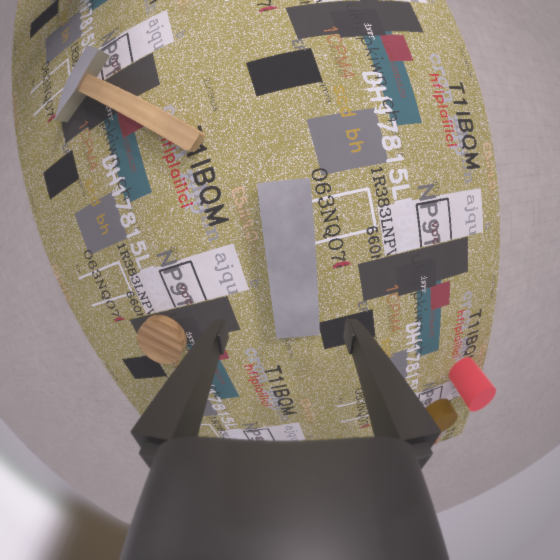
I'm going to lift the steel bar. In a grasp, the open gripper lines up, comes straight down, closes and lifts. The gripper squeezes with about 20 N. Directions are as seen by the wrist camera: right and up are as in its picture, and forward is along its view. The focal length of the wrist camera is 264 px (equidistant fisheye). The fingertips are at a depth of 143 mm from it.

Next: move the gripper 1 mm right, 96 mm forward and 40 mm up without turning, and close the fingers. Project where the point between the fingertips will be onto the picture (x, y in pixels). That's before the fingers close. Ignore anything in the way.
[285, 265]

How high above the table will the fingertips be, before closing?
31 mm

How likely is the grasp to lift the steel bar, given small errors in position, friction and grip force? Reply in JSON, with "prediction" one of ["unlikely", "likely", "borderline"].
{"prediction": "borderline"}
